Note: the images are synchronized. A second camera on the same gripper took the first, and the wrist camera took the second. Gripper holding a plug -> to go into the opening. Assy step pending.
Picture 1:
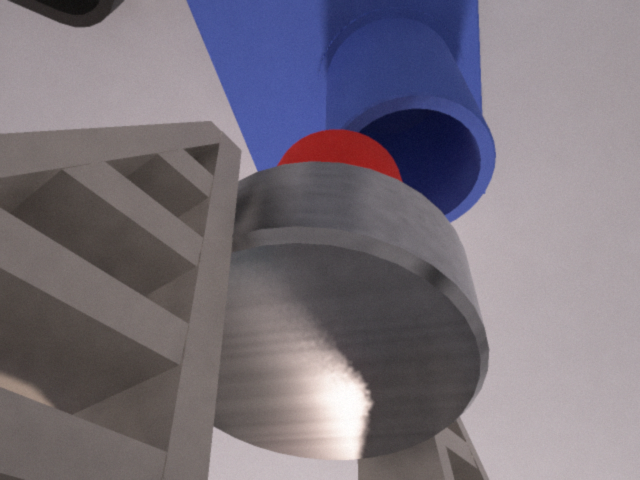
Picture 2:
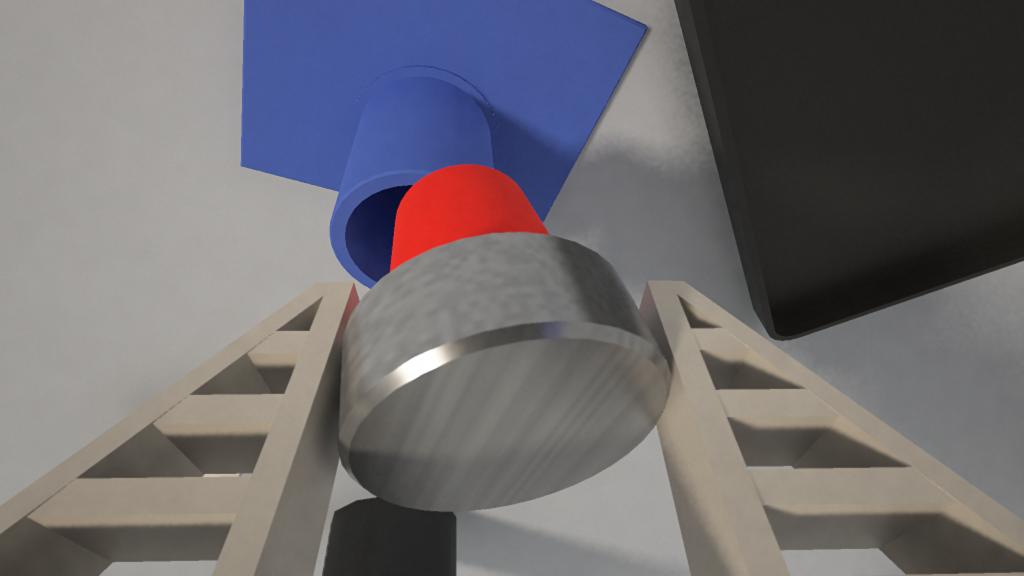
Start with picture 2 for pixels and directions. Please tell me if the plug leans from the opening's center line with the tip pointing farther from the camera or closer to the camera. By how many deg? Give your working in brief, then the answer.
Tip at [464, 224]
30 mm back along its center line: [499, 375]
If it were straight, that would be at [467, 379]
The difference has a component of 2.6 px closer to the camera
At about 4.96 px/mm, that's 2.6 / 4.96 = 0.5 mm
Its back end leans asin(0.5 / 30) = 1° that way, so its tip points farther from the camera
Final answer: 1° farther

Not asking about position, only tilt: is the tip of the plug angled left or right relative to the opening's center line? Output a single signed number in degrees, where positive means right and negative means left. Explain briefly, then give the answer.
Tip at [464, 224]
30 mm back along its center line: [499, 375]
If it were straight, that would be at [467, 379]
The difference has a component of 31.9 px right
At about 8.4 px/mm, that's 31.9 / 8.4 = 3.8 mm
Its back end leans asin(3.8 / 30) = 7° that way, so its tip points left
Final answer: -7

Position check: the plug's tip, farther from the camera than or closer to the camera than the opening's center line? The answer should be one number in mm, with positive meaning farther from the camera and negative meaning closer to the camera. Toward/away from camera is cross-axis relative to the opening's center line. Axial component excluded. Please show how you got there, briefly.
Picture 2: tip at [464, 224], opening at [417, 244]
Picture 1: tip at [337, 189], opening at [408, 173]
Let g be the gap along the axis, d the offset away from picture 2's camera, and s the offset to the right in picture 2
s ≈ 7.8 mm
In picture 2 it looks -4.0 mm out along the axis: 0.64 g + 0.76 d - 0.05 s = -4.0
In picture 1 it looks -12.3 mm across the axis (right is positive): 0.98 d - 0.21 s = -12.3
Solving: g = 7.3 mm, d = -10.9 mm
Final answer: -10.9

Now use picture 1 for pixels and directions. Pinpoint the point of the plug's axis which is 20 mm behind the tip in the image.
[327, 261]

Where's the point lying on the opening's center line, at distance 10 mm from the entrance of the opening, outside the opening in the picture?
[416, 206]

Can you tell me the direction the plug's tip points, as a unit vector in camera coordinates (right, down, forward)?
[0.10, -0.59, 0.81]

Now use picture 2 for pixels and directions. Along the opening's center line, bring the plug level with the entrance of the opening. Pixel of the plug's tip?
[463, 198]

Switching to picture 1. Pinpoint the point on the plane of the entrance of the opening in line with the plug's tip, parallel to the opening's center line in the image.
[337, 165]
